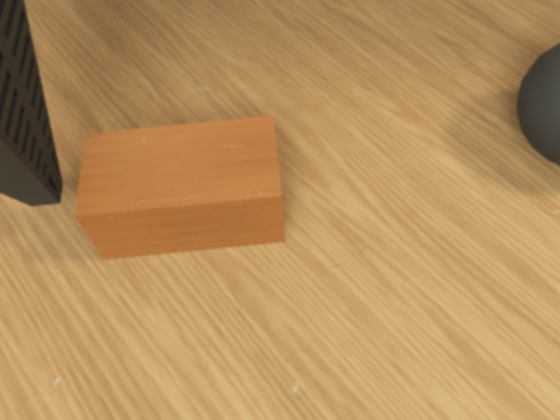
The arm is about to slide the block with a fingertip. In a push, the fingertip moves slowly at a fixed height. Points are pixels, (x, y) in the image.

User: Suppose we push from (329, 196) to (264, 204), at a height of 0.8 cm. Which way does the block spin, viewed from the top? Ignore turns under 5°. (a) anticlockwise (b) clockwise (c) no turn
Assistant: c
